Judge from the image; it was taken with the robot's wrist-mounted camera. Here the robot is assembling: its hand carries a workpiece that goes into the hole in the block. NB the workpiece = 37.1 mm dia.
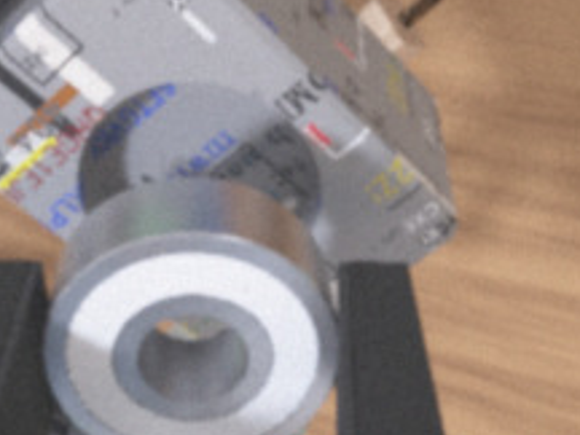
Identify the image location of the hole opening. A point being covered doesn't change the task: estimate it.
[199, 191]
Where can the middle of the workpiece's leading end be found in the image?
[193, 298]
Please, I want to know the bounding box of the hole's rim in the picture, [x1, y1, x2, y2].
[76, 82, 321, 286]
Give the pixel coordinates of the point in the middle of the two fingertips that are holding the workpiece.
[195, 321]
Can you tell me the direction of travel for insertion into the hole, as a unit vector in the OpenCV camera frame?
[-0.01, -0.65, 0.76]
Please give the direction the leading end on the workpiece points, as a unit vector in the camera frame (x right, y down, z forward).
[-0.09, -0.59, 0.80]
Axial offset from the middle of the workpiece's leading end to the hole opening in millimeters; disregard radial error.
28.5 mm
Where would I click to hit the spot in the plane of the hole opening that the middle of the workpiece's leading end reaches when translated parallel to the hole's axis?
[208, 182]
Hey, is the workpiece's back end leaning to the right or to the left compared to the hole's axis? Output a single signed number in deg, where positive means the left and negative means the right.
-4
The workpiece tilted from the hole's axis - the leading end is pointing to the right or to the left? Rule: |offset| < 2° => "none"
left
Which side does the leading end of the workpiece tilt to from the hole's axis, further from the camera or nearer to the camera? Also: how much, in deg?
further, 5°
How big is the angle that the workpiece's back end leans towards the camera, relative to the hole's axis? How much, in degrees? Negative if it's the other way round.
+5
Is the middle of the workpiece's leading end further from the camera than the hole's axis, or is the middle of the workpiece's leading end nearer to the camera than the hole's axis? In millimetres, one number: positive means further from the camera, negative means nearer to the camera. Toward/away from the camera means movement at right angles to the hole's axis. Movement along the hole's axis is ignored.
-2.0
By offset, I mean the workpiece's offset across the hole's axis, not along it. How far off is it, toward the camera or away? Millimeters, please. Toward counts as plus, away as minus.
+2.0 mm
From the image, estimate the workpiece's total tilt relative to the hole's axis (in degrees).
6°
